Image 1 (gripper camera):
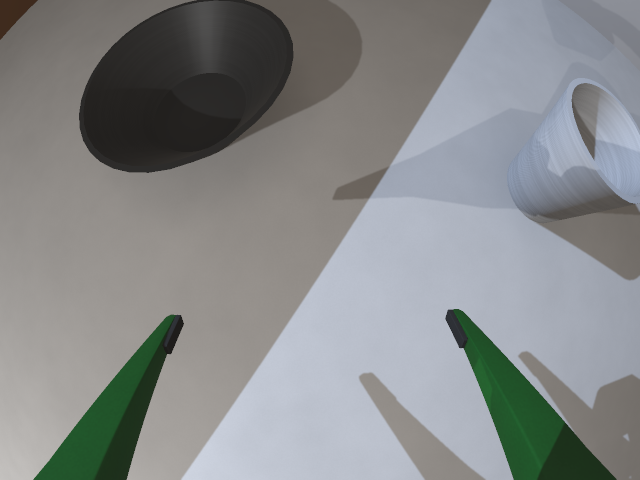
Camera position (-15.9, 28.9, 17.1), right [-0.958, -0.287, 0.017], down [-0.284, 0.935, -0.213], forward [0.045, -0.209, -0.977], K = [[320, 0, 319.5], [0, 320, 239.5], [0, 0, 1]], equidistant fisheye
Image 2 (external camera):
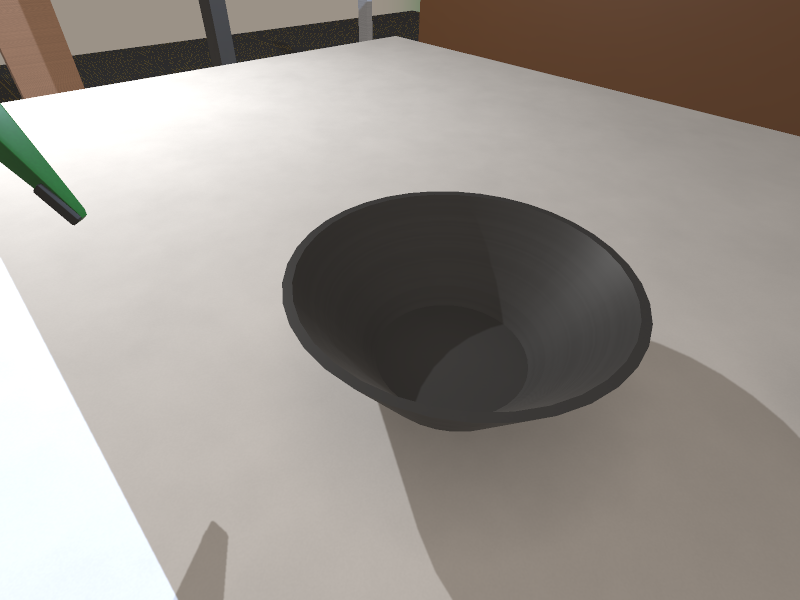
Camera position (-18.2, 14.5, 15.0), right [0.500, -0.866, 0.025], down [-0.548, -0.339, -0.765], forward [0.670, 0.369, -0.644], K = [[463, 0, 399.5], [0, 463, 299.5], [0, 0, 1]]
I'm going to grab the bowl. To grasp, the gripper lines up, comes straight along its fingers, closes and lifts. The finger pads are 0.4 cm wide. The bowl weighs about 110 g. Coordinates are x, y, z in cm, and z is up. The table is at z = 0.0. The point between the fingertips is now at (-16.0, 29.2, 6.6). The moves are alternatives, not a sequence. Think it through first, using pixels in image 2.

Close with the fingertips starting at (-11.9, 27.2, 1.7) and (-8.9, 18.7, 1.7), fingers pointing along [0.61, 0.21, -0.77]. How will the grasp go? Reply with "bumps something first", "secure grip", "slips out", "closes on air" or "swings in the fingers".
Open fingertips: (184, 364) and (419, 404)
Their height above the table: 1.7 cm
Way in: a finger hits the bowl at (427, 413).
Answer: bumps something first

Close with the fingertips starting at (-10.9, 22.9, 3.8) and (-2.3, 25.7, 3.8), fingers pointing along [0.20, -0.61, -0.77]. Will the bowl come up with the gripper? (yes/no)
Open fingertips: (282, 352) and (358, 217)
Their height above the table: 3.8 cm
Way in: clear.
The fingers overlap it by 1.4 cm from their tips.
They meet a corner or a slope.
That's too steep for friction to hold.
Answer: no
